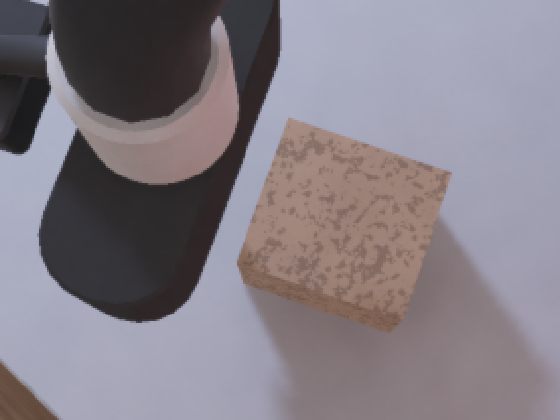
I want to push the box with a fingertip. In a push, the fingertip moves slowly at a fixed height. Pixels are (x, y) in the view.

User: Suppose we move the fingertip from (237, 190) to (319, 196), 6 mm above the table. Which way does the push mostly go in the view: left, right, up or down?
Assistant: right

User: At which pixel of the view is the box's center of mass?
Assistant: (341, 231)

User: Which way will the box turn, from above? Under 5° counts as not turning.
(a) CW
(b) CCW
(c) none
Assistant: a
